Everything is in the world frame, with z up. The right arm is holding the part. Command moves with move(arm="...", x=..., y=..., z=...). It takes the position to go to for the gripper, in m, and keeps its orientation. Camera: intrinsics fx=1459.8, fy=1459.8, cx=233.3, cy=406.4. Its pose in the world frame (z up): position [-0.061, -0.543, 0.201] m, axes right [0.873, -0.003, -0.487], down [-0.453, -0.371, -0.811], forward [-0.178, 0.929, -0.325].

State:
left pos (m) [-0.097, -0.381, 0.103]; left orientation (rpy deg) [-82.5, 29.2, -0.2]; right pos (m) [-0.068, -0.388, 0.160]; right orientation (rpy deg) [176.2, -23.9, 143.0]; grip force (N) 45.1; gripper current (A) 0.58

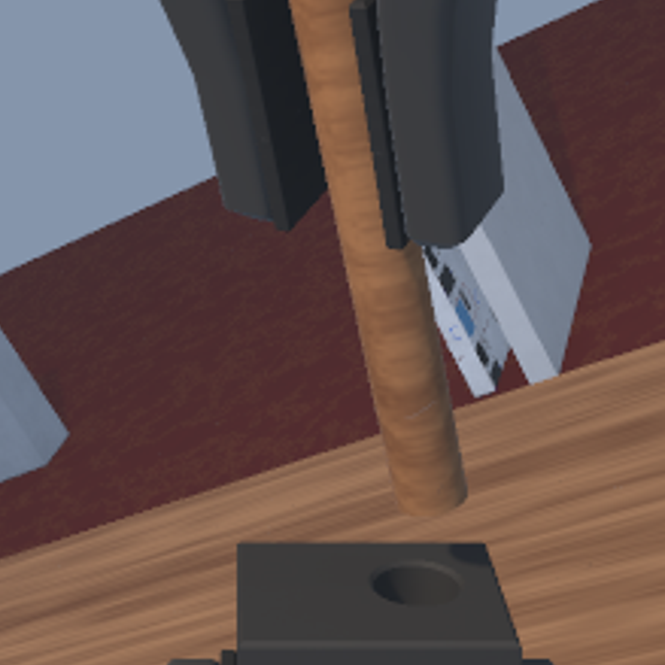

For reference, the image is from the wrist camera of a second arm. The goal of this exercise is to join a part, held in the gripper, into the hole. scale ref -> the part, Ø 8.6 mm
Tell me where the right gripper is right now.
[-0.068, -0.388, 0.160]
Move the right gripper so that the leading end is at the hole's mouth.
move(arm="right", x=-0.074, y=-0.390, z=0.152)
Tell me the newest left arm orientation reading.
[-82.5, 29.2, -0.2]
